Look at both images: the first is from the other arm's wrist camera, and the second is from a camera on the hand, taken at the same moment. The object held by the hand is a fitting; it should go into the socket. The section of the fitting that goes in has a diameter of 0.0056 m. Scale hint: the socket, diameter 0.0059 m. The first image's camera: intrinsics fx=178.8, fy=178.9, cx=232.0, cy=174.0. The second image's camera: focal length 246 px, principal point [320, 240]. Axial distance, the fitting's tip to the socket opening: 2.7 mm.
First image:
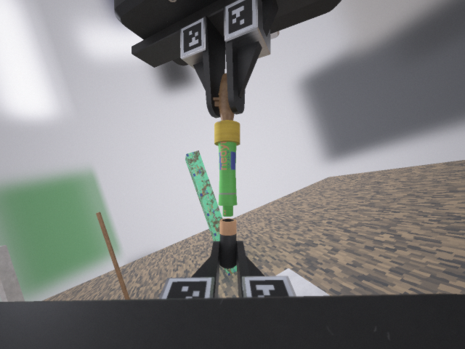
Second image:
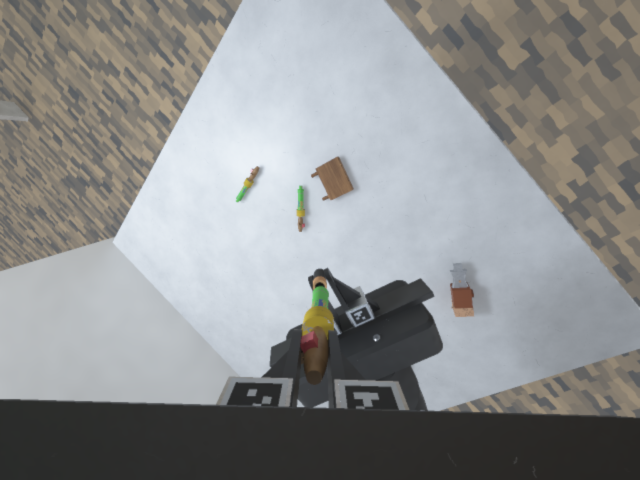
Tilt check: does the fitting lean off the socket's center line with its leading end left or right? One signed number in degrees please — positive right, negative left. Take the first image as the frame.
0.3
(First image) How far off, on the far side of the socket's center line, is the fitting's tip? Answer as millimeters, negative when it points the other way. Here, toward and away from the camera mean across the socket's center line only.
-2
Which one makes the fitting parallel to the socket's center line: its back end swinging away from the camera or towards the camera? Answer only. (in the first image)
Towards
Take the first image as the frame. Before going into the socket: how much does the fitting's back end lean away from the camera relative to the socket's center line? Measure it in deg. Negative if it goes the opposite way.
3.7
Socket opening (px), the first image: [228, 220]
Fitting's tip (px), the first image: [227, 215]
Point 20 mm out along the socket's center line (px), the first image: [228, 182]
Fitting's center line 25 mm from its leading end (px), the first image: [227, 168]
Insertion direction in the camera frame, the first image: [0.00, 1.00, -0.01]
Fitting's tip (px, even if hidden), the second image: [321, 291]
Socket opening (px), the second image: [319, 286]
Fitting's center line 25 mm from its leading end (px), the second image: [319, 307]
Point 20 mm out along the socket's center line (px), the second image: [319, 300]
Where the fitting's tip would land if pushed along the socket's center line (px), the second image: [320, 289]
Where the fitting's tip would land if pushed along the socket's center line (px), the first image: [227, 221]
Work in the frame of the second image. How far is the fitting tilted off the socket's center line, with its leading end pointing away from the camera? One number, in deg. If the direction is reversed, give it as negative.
3.2
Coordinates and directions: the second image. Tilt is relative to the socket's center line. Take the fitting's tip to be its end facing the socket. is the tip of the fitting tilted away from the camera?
yes
